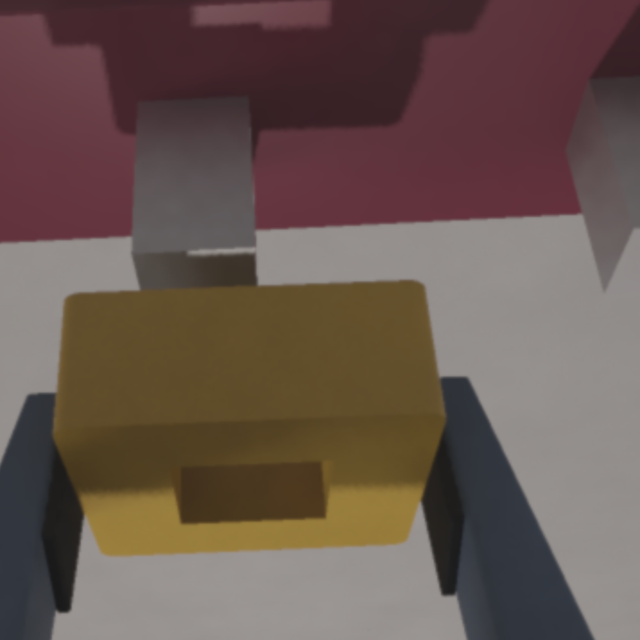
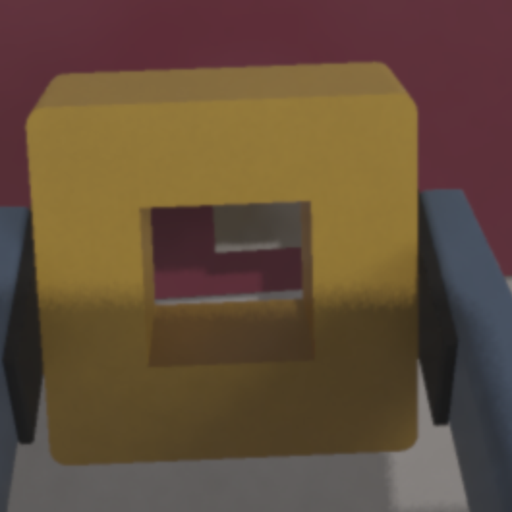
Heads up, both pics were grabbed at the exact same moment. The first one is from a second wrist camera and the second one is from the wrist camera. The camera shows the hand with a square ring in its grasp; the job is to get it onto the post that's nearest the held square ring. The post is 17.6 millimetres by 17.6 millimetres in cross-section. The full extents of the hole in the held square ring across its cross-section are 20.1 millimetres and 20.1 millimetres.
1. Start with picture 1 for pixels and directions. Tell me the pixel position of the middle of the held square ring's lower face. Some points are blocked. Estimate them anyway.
(247, 370)
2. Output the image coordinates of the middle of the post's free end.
(198, 284)
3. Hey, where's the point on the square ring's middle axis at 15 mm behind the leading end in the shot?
(251, 472)
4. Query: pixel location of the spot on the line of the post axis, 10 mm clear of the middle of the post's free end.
(198, 343)
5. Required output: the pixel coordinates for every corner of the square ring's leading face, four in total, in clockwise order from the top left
(60, 291), (427, 277), (392, 431), (107, 443)
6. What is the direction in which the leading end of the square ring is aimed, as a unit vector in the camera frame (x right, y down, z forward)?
[-0.04, -0.82, 0.57]
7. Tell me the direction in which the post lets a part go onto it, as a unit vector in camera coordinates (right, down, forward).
[-0.04, -0.82, 0.57]
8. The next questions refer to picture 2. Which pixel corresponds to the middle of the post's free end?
(271, 192)
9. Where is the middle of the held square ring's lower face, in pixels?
(226, 231)
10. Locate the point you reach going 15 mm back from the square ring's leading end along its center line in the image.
(228, 275)
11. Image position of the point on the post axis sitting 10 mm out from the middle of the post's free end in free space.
(275, 215)
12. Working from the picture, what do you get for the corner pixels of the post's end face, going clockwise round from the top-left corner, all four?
(208, 138), (328, 130), (333, 244), (215, 252)
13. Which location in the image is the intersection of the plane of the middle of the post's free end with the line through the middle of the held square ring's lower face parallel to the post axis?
(224, 195)
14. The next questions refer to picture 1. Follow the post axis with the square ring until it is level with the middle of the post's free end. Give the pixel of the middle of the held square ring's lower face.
(244, 281)
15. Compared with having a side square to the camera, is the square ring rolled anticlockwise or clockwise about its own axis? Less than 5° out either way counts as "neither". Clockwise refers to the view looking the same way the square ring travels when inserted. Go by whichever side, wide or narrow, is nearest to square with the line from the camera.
neither
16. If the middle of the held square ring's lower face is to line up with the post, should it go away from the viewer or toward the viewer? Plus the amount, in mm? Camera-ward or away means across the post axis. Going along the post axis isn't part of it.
Away, 0.5 mm
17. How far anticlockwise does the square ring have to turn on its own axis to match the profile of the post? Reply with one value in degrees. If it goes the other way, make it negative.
+1
